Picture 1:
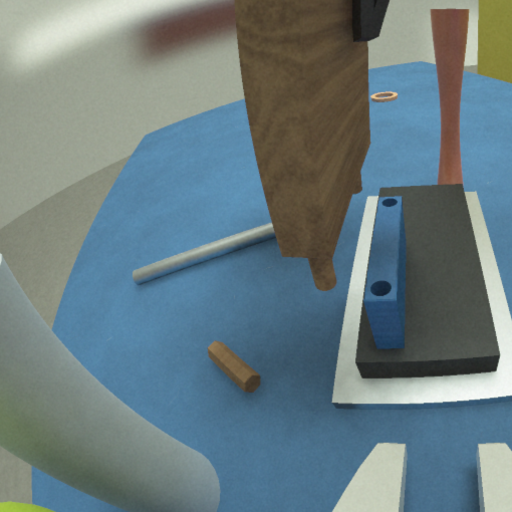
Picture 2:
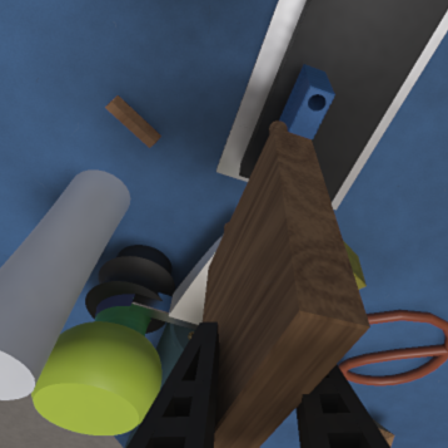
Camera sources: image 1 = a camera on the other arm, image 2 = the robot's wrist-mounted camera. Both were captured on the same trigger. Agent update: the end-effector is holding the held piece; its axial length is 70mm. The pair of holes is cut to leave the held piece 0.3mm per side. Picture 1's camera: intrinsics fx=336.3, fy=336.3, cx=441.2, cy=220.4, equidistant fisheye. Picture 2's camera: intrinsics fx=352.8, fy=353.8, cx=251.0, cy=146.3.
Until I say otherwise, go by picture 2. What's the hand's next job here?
Swing the held piece's rear end 3.4 deg to the left, pivoting on its leading end. Move the held piece 13.9 mm to the right and 3.6 mm toward the viewer. Then guide it straight in.
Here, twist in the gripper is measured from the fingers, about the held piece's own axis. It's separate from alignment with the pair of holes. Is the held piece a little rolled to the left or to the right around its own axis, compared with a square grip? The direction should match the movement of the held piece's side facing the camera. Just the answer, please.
right
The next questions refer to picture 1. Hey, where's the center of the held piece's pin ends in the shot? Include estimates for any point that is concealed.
[342, 229]
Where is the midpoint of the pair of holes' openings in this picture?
[385, 238]
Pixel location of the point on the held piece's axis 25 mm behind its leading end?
[332, 154]
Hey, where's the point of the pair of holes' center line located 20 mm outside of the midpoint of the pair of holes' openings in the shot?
[378, 187]
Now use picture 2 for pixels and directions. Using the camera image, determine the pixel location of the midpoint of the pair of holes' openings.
[291, 156]
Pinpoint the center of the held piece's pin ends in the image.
[252, 181]
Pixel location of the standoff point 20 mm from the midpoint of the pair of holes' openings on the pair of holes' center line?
[294, 188]
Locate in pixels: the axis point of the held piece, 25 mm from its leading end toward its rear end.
[254, 233]
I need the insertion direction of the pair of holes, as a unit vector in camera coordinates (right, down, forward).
[0.05, -0.50, 0.87]
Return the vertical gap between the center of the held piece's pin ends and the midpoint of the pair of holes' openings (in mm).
11.0
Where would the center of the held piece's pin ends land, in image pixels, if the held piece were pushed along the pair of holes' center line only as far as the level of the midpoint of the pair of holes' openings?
[254, 164]
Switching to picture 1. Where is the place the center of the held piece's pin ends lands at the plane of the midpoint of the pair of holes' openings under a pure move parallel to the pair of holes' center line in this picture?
[348, 256]
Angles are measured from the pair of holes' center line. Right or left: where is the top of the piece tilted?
right
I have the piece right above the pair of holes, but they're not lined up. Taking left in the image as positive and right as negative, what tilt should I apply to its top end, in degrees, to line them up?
3.6°
